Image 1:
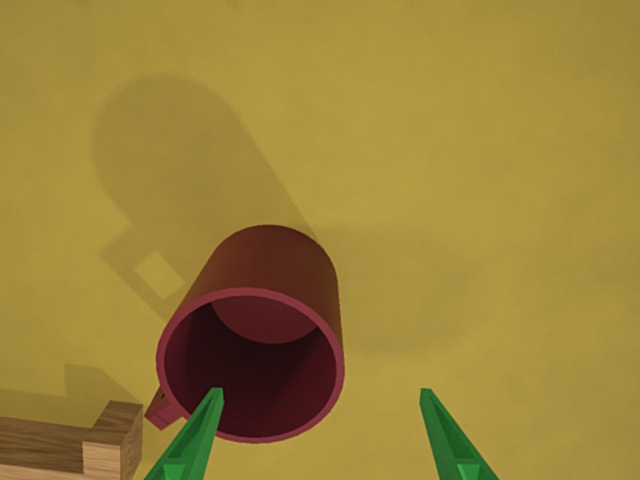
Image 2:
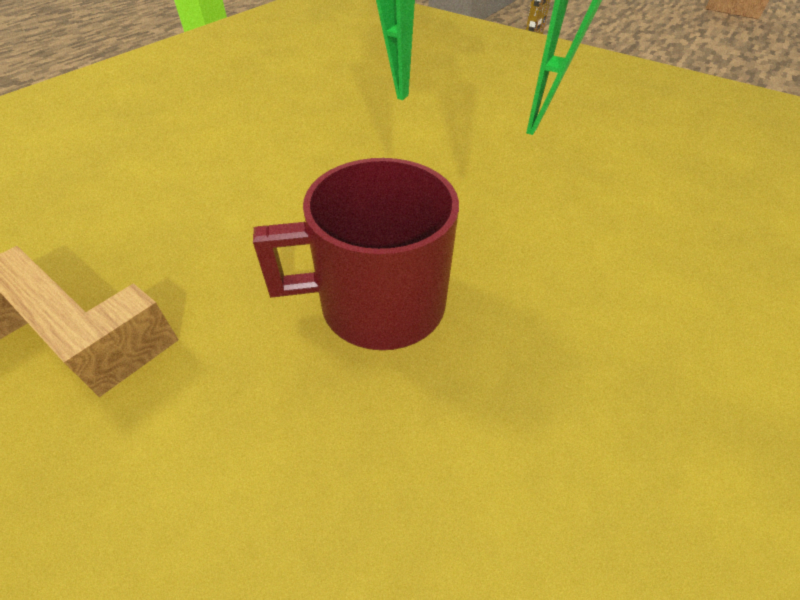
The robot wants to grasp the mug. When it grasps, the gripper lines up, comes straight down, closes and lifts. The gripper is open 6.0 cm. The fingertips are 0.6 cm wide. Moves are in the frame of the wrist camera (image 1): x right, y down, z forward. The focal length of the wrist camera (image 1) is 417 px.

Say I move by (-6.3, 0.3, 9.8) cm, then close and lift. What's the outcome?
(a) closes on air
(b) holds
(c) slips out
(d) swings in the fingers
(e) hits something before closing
b

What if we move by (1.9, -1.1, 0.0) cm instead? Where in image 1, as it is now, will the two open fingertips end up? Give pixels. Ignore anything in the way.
(285, 361) and (483, 361)

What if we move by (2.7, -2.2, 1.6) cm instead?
(311, 314) and (486, 314)

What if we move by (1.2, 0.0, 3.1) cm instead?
(274, 364) and (432, 365)

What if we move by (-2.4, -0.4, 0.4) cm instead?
(149, 377) and (340, 377)
